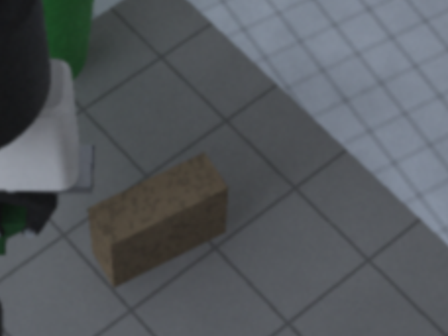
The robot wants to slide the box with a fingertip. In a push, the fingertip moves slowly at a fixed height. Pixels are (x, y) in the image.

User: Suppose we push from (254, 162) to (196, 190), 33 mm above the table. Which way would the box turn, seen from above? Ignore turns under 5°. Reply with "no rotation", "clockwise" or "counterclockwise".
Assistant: no rotation
